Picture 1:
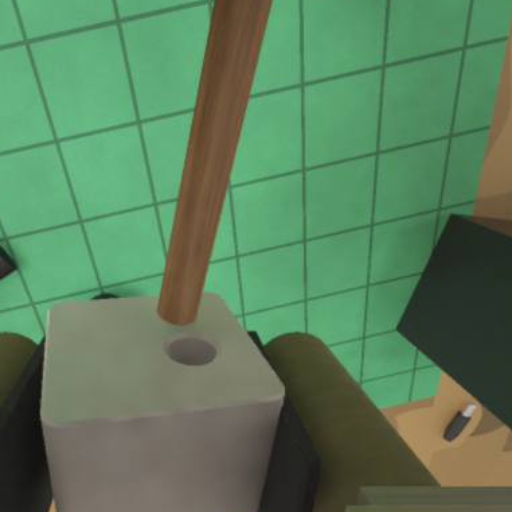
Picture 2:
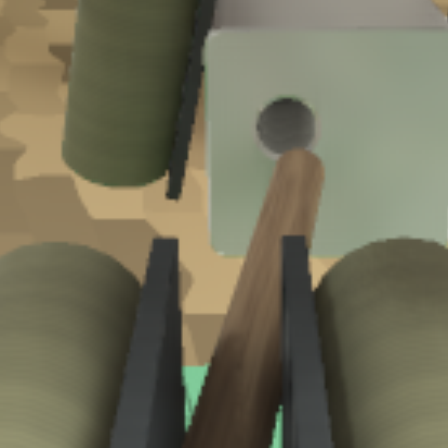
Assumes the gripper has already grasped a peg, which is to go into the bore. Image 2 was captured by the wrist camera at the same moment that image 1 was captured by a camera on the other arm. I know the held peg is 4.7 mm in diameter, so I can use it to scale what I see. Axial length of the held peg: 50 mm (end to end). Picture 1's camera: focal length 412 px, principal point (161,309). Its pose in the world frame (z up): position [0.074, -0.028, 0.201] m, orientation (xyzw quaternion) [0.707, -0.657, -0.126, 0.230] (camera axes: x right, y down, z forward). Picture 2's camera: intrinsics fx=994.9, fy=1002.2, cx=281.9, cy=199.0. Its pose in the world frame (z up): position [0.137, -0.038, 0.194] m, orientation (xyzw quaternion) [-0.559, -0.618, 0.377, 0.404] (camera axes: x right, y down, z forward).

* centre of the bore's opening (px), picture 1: (192,347)
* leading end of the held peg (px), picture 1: (176,316)
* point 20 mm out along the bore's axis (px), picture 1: (206,161)
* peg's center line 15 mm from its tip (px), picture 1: (203,186)
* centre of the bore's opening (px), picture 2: (286,128)
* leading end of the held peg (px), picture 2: (300,171)
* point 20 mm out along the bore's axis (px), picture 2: (296,215)
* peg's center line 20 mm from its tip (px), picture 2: (274,267)
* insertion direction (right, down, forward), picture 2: [-0.03, -0.39, 0.92]
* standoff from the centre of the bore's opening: 2 mm
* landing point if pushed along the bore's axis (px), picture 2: (298,162)
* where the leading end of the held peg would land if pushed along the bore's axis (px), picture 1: (175,332)

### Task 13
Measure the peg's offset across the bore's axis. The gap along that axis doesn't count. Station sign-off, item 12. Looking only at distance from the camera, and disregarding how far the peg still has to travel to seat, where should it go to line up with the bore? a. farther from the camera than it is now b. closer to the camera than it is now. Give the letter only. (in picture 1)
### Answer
b

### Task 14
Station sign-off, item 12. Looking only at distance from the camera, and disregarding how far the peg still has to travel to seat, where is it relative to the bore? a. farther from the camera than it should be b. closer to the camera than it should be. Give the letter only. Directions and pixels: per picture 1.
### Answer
a

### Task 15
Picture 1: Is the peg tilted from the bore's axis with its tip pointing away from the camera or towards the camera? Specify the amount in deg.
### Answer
2° towards

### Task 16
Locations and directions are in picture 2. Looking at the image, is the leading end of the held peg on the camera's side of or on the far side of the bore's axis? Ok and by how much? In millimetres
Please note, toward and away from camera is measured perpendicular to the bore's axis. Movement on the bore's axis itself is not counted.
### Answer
3 mm to the far side

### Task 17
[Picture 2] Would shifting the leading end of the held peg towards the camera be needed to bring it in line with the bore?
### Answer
yes
